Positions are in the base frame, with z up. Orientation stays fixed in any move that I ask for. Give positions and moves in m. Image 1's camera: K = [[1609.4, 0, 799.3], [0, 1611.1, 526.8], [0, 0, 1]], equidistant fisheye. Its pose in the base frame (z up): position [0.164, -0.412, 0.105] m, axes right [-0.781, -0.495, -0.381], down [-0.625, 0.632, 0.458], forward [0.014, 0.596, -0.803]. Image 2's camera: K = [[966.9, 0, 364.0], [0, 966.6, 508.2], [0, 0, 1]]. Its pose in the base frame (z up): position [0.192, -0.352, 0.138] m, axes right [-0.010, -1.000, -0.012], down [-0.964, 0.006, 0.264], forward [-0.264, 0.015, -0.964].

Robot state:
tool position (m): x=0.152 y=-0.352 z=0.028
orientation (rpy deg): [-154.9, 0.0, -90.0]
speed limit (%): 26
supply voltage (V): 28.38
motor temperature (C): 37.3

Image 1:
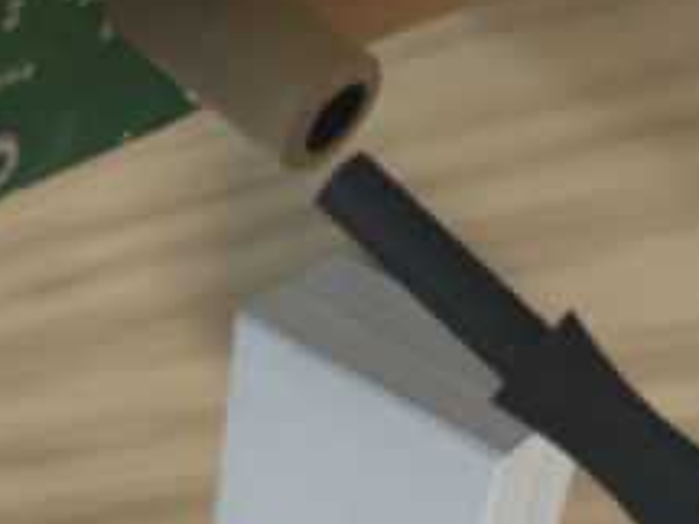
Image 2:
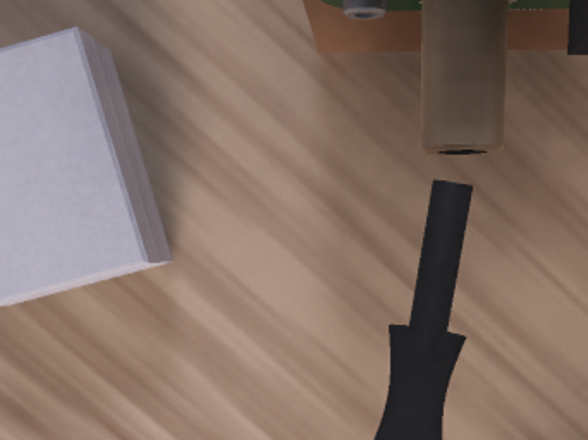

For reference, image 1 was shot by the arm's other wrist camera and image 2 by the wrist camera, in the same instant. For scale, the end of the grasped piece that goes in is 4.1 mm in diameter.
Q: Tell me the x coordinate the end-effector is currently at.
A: 0.152 m
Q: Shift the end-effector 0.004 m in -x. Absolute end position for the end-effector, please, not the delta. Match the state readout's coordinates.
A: x=0.148 y=-0.352 z=0.028
